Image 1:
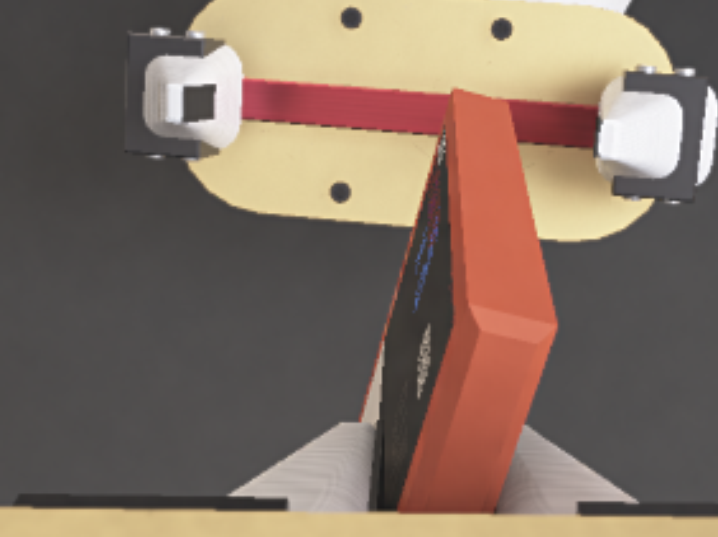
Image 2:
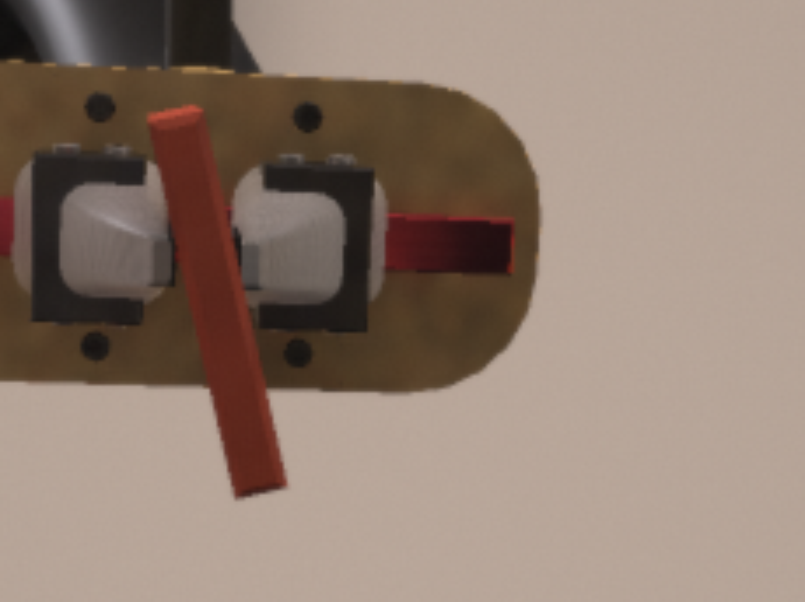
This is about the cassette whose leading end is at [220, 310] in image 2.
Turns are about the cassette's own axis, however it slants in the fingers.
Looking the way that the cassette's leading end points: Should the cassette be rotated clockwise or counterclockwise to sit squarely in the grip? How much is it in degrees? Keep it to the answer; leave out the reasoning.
15 degrees counterclockwise

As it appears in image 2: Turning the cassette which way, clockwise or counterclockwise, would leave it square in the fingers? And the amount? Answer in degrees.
15 degrees clockwise

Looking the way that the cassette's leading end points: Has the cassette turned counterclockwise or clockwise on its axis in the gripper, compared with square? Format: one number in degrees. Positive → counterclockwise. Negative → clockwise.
-15

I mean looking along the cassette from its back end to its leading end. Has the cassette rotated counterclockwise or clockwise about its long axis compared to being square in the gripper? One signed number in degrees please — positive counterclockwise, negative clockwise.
-15
